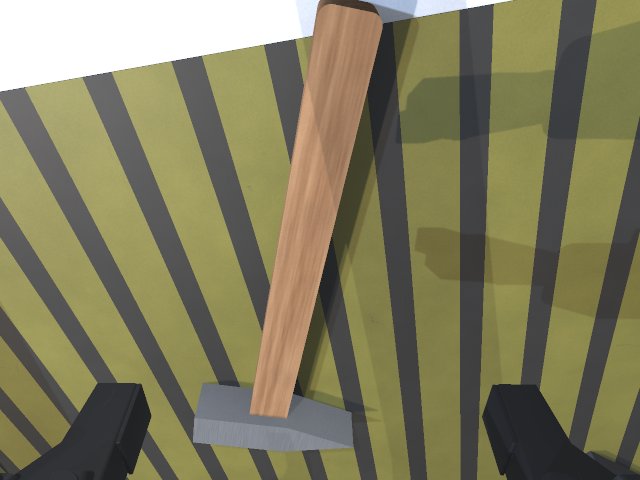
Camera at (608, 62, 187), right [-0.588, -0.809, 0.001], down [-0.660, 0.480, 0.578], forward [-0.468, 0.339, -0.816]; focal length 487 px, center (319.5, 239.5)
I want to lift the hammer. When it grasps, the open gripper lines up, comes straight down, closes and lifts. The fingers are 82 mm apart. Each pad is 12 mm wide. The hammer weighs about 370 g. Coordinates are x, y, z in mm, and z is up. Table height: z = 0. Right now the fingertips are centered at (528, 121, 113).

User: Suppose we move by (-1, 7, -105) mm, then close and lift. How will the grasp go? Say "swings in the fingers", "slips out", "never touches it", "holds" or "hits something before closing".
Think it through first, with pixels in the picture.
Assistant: Open fingertips: (209, 196) and (403, 197)
Their height above the table: 8 mm
Way in: clear.
The fingers overlap it by 10 mm from their tips.
Width at the pads: 23 mm
Once gripped, the pads press on it about 10° from head-on.
Weight: about 370 g
Center of mass: (265, 402), 137 mm horizontally from the middle of where it's gripped
That's more twist than the pads can resist.
Answer: swings in the fingers
